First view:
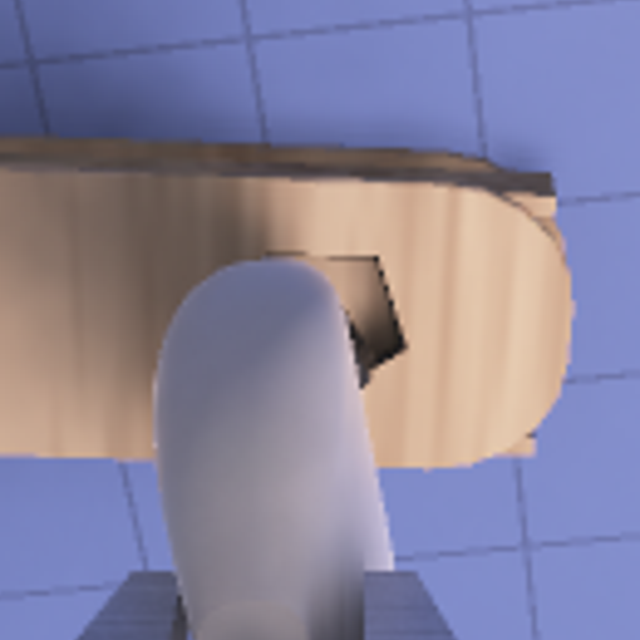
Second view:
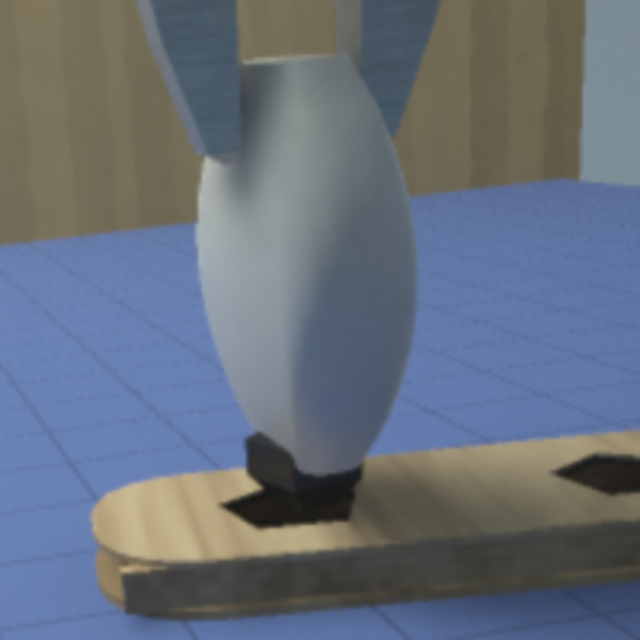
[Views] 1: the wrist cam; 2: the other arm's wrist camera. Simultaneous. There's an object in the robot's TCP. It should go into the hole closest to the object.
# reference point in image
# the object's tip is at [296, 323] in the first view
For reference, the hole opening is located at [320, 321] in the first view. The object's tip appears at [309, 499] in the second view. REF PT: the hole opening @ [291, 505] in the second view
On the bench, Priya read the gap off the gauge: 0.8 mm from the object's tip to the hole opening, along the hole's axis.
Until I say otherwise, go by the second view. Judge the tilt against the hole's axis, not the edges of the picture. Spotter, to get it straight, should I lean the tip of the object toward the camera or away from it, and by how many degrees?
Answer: Toward the camera, 2°

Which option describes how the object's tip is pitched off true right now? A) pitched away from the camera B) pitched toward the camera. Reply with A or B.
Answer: A

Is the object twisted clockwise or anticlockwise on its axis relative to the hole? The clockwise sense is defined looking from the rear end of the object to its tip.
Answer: anticlockwise

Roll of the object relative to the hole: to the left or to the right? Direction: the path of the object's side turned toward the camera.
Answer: right

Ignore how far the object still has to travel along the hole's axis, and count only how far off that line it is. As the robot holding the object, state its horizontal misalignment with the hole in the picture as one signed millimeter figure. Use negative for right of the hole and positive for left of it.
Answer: -3.2 mm

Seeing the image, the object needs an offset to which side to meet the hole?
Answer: The left
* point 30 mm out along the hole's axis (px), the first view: [310, 452]
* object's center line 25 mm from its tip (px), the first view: [289, 426]
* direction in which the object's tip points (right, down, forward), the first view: [-0.02, -0.38, 0.93]
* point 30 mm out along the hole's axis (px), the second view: [284, 336]
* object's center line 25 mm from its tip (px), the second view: [303, 360]
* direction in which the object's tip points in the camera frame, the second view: [0.11, 0.93, 0.34]
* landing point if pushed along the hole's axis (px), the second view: [309, 503]
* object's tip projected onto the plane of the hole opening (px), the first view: [296, 321]
